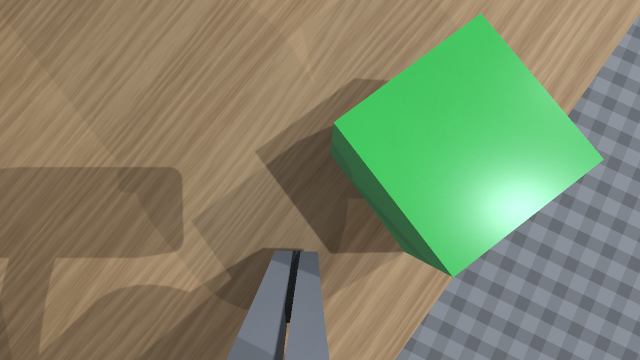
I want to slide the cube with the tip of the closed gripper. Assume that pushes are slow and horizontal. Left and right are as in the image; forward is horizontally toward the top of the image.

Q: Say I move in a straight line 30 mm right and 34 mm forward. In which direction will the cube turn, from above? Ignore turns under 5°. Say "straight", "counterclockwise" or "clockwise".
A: clockwise
